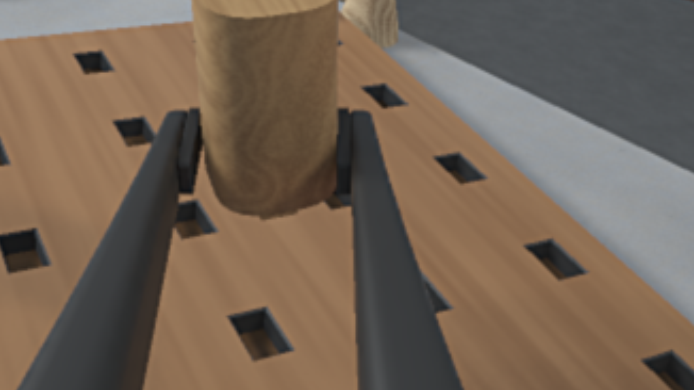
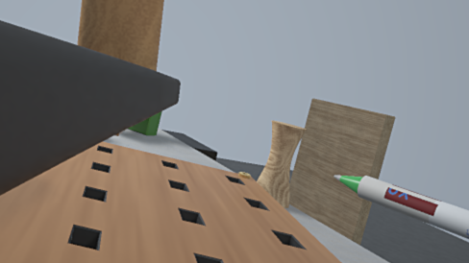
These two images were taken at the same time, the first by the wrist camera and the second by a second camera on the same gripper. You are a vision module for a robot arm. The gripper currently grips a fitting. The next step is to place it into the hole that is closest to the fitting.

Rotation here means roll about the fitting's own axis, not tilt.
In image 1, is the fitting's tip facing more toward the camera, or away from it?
away
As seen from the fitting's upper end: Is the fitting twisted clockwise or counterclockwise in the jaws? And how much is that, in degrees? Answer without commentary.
17 deg counterclockwise
